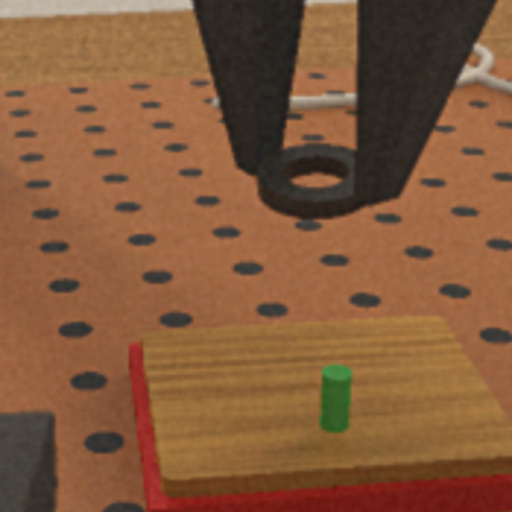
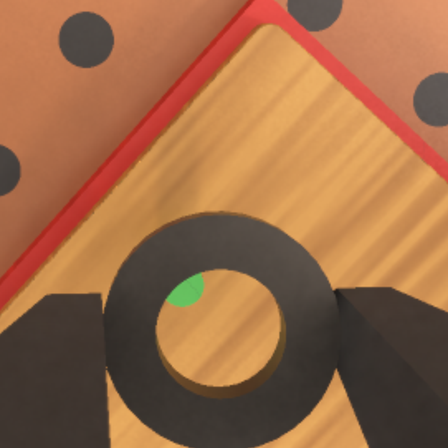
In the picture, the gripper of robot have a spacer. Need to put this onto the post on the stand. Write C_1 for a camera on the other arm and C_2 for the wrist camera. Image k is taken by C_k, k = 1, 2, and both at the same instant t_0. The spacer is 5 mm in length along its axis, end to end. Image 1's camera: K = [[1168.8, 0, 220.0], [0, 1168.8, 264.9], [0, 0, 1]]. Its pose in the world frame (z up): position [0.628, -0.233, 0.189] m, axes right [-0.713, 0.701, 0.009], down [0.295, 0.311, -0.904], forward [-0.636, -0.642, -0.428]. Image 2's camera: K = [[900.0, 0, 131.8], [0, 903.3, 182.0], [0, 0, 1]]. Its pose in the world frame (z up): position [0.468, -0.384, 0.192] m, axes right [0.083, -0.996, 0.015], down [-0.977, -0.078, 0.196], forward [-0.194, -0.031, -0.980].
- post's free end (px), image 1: (337, 372)
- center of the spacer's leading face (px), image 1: (316, 190)
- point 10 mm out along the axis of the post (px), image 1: (339, 338)
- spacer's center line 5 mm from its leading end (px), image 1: (316, 171)
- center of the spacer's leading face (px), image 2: (218, 325)
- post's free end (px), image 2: (182, 286)
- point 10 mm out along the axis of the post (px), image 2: (186, 303)
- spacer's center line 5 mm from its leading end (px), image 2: (220, 334)
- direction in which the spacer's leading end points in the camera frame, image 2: [0.03, -0.06, 1.00]
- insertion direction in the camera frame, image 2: [-0.02, -0.20, 0.98]
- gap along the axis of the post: 55.1 mm
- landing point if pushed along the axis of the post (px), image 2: (185, 218)
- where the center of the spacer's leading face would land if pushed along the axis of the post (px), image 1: (307, 390)

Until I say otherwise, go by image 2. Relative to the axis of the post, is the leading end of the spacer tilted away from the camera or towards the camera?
away

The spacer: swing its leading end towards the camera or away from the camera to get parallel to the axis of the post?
towards

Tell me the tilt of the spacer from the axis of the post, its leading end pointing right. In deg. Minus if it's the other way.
0

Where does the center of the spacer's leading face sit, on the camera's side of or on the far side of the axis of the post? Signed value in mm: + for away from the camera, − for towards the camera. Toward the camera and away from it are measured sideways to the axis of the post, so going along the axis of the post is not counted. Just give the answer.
-12.2

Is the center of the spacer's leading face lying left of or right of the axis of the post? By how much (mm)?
right, 3.6 mm

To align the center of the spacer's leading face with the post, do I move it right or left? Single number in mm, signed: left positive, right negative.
+3.6

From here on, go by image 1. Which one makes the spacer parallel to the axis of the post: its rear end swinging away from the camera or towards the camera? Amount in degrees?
away, 8 deg

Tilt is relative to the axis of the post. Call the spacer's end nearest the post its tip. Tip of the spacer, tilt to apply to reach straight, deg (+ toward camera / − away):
8°

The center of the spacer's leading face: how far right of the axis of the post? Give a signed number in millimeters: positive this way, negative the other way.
-7.6

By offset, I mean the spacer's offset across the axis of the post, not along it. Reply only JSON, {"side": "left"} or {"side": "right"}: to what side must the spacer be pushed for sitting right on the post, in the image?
{"side": "right"}

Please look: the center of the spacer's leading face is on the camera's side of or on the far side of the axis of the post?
camera's side
